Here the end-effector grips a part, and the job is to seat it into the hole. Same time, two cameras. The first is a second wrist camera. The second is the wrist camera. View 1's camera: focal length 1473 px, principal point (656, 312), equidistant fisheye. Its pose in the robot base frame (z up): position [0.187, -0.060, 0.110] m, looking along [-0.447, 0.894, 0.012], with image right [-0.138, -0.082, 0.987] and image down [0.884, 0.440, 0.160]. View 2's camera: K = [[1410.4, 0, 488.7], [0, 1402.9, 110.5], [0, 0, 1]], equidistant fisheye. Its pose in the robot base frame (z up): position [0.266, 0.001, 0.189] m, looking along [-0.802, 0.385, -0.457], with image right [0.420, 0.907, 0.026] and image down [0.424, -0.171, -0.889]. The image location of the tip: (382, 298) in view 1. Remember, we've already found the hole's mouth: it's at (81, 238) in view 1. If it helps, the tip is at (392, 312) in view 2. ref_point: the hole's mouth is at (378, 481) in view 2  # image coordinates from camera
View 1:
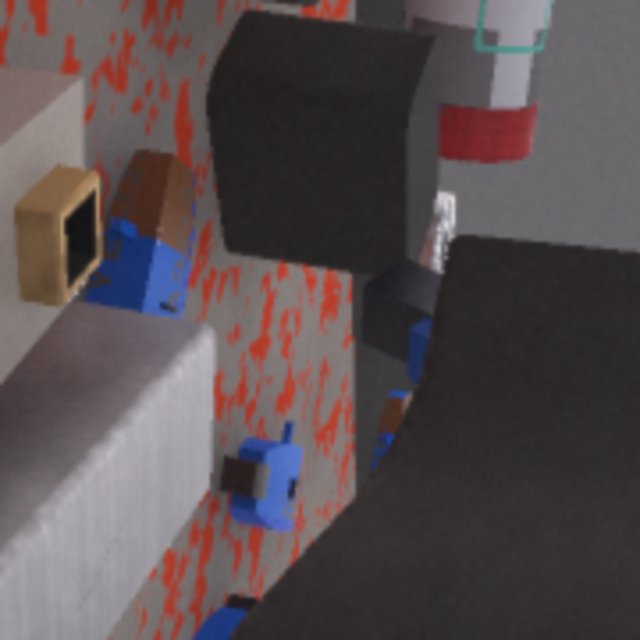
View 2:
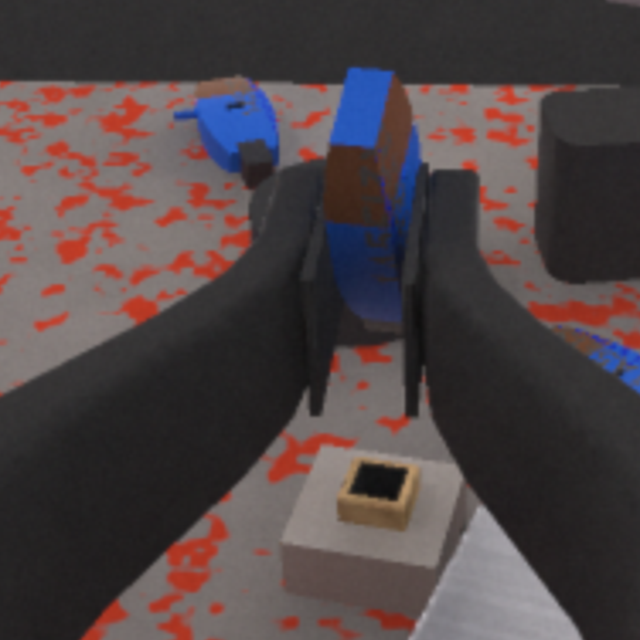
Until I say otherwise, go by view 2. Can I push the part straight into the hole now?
No. Tilt the part's tail end 4 degrees right and 24 degrees away from the camera, pivoting on its tip. Roll it 2 degrees clockwise, as seen from its tail end. Move the part 2 mm left and 1 mm towards the camera. Then push it straight in.
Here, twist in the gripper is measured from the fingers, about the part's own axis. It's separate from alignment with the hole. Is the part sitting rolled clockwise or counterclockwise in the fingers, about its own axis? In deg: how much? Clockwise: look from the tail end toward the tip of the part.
clockwise, 7 degrees
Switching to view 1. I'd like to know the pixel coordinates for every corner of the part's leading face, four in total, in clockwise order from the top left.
(362, 282), (404, 257), (400, 314), (359, 341)
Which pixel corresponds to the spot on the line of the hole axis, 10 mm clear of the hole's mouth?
(187, 256)
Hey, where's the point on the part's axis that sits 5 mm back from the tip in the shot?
(429, 320)
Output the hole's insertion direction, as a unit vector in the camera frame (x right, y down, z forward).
[-0.99, -0.16, -0.01]
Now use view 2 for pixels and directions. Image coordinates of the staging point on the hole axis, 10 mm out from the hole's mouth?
(377, 424)
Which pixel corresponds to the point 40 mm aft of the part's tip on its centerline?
(362, 110)
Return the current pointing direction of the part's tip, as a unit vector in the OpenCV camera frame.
[0.02, 0.62, 0.78]
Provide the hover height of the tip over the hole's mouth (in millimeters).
27 mm
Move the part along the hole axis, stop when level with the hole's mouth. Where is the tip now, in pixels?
(395, 475)
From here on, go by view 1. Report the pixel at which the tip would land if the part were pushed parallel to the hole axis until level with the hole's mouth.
(89, 250)
